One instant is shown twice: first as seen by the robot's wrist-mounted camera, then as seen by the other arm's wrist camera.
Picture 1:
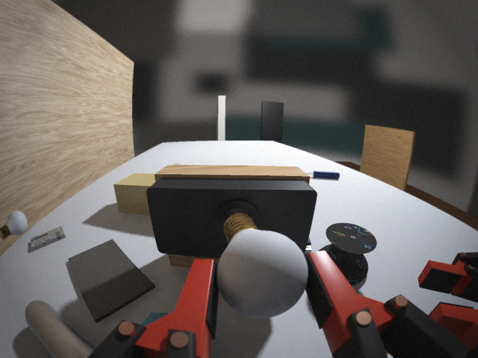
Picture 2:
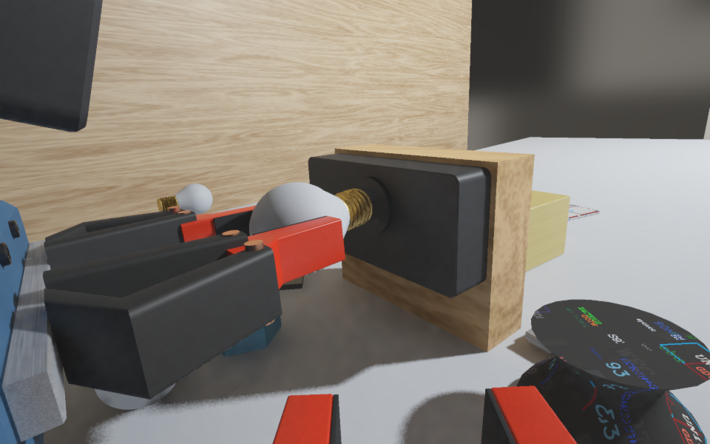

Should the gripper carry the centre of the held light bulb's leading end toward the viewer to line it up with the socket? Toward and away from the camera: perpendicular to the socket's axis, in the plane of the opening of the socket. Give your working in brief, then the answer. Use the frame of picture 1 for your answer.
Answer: Picture 1: leading end at [238, 225], socket at [238, 221]
Picture 2: leading end at [358, 206], socket at [369, 206]
Let g be the gap along the axis, d the offset away from picture 1's camera, and s the offset to the right in picture 1
s ≈ 0.0 mm
In picture 1 it looks 2.2 mm out along the axis: 0.51 g + 0.86 d = 2.2
In picture 2 it looks 4.7 mm out along the axis: 0.78 g + 0.17 d - 0.6 s = 4.7
Solving: g = 6.3 mm, d = -1.2 mm
Answer: no

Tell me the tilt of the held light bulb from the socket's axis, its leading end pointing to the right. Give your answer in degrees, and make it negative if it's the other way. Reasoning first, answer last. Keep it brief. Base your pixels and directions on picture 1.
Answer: Leading end at [238, 225]
50 mm back along its center line: [274, 297]
If it were straight, that would be at [239, 301]
The difference has a component of 34.9 px to the right
At about 2.97 px/mm, that's 34.9 / 2.97 = 11.8 mm
Its tail end leans asin(11.8 / 50) = 14° that way, so its leading end points to the left
Answer: -14
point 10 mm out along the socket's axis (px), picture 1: [238, 231]
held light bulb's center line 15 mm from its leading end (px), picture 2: [337, 214]
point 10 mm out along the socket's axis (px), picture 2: [352, 210]
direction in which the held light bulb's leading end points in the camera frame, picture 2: [0.60, -0.25, 0.76]
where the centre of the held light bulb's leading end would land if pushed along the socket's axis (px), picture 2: [369, 203]
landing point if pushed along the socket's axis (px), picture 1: [238, 219]

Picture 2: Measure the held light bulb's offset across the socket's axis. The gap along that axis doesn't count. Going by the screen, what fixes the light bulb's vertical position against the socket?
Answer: Bring it lower

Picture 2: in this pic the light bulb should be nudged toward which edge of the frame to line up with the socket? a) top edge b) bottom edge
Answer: b
